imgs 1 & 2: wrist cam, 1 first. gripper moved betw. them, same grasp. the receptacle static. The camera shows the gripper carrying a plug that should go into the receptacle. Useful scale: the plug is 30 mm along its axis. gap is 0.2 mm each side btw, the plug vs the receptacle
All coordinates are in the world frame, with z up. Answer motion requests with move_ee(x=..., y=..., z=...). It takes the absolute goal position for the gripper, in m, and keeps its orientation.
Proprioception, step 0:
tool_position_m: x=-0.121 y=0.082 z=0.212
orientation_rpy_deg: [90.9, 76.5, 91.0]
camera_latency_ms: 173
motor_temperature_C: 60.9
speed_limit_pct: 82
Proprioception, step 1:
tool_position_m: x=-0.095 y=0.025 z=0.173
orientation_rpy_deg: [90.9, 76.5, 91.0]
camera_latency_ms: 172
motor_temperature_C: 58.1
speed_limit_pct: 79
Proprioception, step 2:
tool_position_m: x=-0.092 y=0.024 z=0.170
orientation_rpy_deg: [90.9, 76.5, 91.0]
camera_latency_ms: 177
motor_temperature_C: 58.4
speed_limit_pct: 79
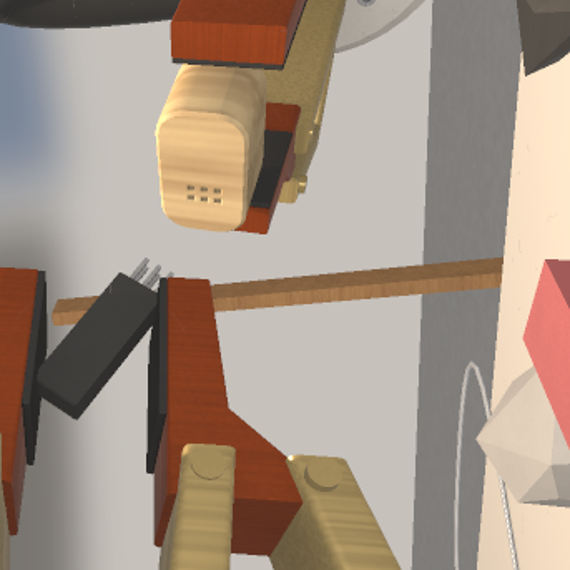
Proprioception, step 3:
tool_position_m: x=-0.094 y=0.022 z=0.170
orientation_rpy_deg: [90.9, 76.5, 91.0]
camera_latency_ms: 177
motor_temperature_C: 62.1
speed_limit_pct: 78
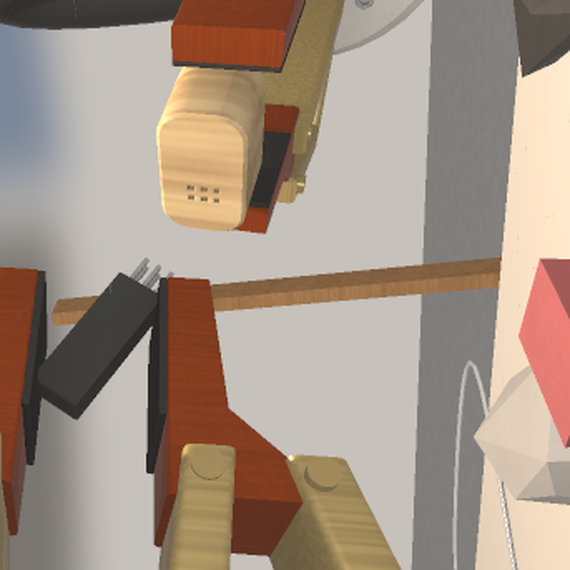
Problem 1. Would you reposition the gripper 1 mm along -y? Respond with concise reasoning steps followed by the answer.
Now at x=-0.094 y=0.022 z=0.170
Move by x=0.000 y=-0.001 z=0.000
x: -0.094 + 0.000 = -0.094
y: 0.022 - 0.001 = 0.021
z: 0.170 + 0.000 = 0.170
=> move_ee(x=-0.094, y=0.021, z=0.170)
